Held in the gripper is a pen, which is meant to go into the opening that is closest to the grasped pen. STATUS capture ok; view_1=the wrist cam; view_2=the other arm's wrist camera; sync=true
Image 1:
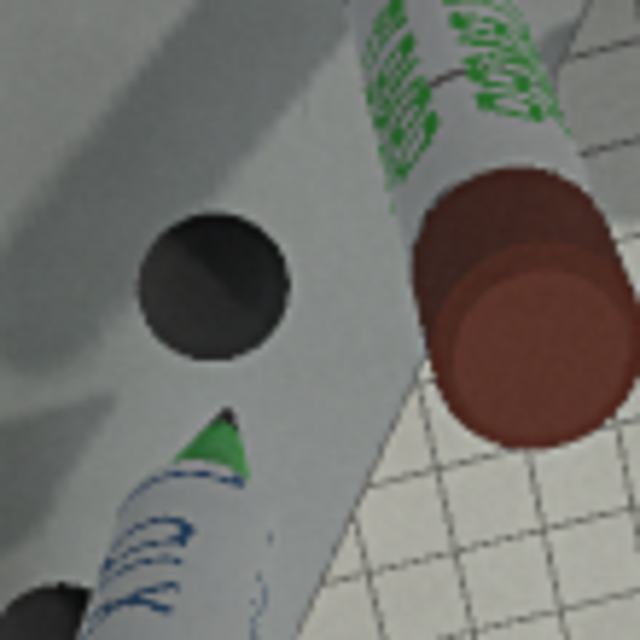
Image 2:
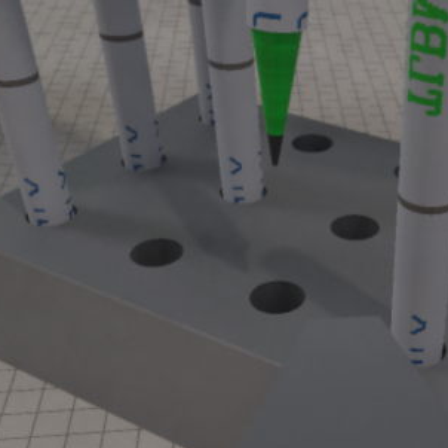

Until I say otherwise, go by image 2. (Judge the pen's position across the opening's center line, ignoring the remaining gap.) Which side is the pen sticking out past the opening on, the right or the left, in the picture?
right
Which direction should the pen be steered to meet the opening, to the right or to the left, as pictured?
It should be steered to the left.
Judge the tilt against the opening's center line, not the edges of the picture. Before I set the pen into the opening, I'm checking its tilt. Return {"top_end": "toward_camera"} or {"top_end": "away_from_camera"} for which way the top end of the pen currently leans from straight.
{"top_end": "away_from_camera"}
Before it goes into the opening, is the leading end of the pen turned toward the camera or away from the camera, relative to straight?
toward
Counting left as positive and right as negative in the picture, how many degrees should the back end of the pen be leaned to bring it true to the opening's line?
4°
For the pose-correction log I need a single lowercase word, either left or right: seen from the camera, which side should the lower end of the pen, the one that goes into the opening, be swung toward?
right
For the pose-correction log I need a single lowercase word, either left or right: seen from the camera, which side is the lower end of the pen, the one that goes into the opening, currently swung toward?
left
